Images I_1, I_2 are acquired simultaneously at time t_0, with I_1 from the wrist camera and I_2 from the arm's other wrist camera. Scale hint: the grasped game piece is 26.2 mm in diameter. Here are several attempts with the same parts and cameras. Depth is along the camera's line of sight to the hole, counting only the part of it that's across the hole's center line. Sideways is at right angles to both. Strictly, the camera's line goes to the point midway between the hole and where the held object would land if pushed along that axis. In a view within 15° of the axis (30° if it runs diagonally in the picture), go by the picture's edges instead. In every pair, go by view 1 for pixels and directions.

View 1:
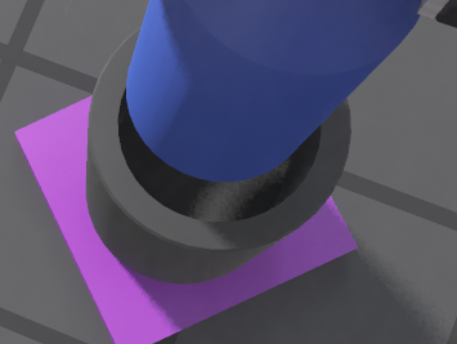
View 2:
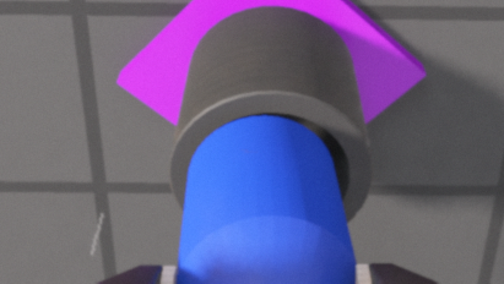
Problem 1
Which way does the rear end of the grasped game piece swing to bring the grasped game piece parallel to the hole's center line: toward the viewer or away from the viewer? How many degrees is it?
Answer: Toward, 7°
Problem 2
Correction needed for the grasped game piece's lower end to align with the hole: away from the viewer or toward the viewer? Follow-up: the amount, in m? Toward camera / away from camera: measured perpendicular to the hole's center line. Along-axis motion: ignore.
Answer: Toward, 0.0021 m
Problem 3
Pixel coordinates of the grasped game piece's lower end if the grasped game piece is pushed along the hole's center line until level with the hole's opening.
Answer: (213, 104)

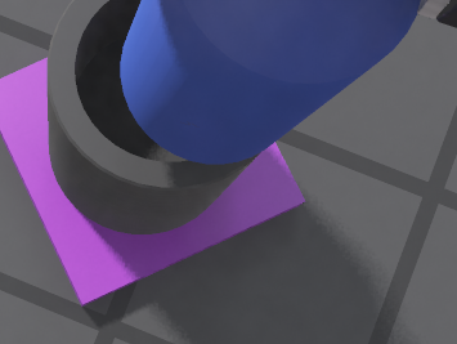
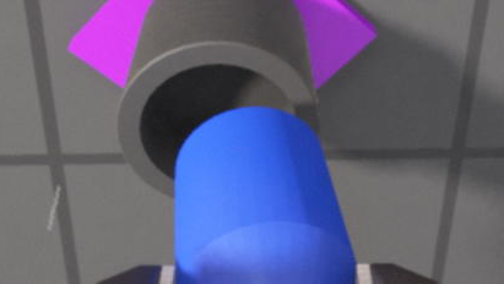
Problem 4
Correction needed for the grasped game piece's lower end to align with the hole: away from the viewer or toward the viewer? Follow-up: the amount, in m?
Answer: Away, 0.0021 m
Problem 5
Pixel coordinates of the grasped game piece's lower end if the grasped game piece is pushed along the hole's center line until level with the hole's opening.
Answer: (199, 96)

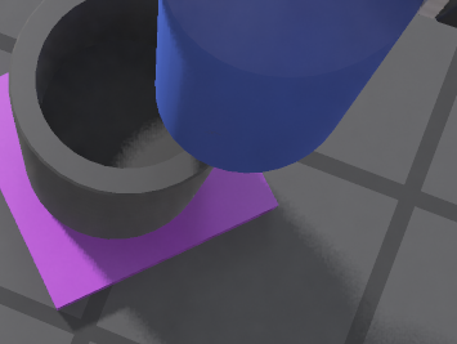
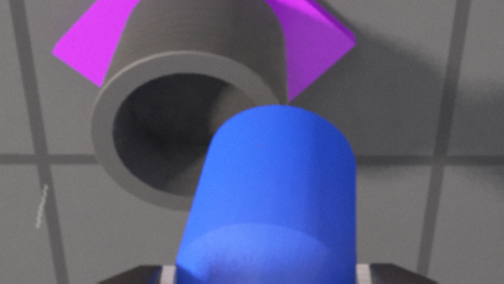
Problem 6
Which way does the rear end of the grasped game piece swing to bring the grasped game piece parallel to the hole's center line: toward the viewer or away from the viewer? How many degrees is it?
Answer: 0°
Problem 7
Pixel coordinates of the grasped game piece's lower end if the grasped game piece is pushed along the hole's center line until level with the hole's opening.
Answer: (233, 110)

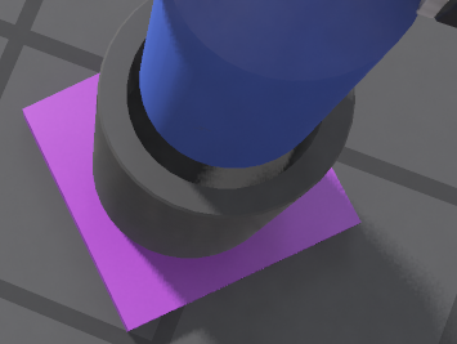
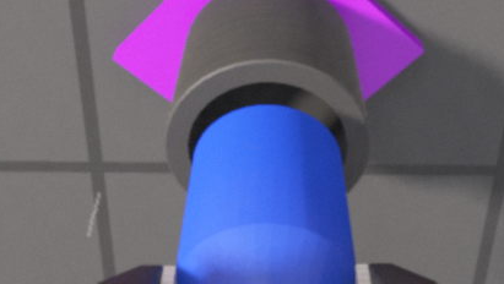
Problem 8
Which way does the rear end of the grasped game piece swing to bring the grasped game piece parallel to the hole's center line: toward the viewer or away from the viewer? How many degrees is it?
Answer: 0°
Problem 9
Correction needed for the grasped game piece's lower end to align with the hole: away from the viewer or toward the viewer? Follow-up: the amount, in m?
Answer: 0.0000 m
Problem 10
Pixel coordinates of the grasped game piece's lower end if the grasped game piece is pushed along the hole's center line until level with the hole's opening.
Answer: (225, 92)

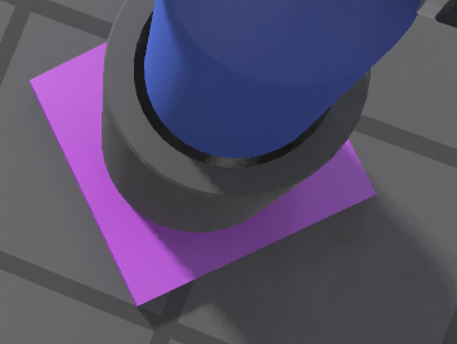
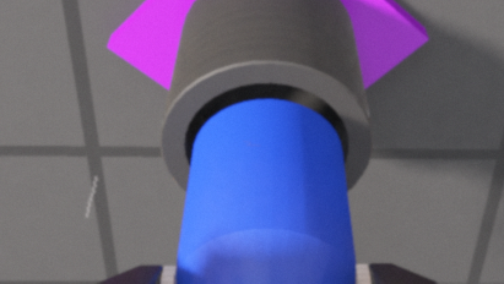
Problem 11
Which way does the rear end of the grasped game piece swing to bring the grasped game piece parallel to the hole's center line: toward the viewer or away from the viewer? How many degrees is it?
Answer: 0°
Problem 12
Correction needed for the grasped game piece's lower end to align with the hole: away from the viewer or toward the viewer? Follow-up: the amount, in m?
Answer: Away, 0.0006 m
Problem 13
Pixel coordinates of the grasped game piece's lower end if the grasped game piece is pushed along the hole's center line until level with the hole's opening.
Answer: (235, 71)

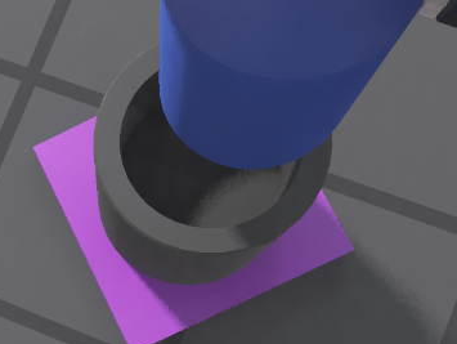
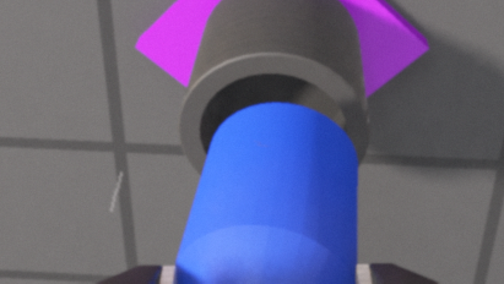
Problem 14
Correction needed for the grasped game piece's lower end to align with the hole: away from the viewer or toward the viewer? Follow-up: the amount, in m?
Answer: Toward, 0.0048 m
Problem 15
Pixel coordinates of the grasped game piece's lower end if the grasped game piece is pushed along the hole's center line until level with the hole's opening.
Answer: (236, 117)
